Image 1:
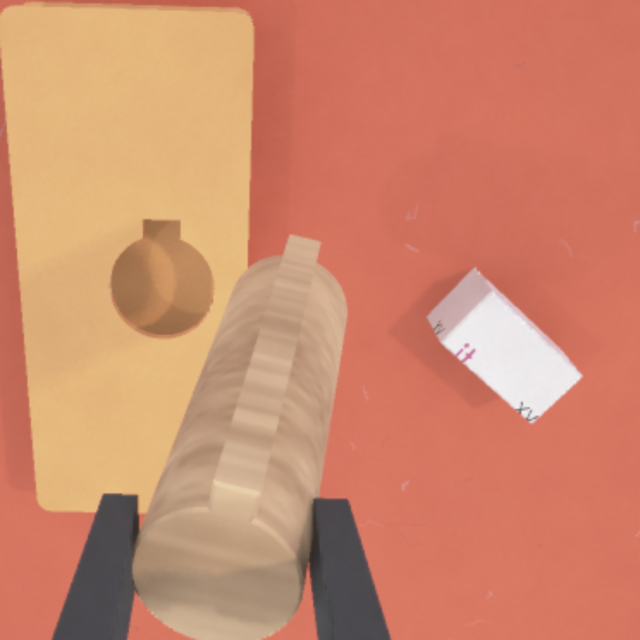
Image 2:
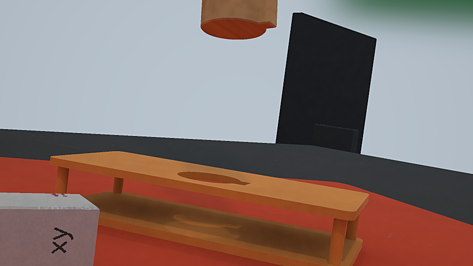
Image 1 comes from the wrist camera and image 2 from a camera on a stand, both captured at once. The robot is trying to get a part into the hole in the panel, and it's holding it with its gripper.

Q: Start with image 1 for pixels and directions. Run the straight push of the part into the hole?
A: Not yet. Swing the part's back end 9° to the right and 7° toward the top of the picture, pivoting on its leading end. Twist it 10° anticlockwise, as seen from its back end. Shift the part 31.1 mm to the left and 13.0 mm toward the bottom of the picture. Then push it straight in.
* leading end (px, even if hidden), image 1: (288, 310)
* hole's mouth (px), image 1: (162, 288)
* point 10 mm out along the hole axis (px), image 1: (159, 299)
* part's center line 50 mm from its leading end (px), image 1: (254, 435)
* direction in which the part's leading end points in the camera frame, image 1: [0.15, -0.59, 0.79]
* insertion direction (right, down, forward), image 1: [0.00, -0.48, 0.88]
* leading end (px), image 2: (233, 30)
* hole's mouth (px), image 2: (209, 177)
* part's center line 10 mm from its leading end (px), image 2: (234, 4)
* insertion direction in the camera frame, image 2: [-0.13, 0.99, 0.05]
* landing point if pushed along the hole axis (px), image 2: (213, 190)
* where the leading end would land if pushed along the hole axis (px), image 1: (277, 239)
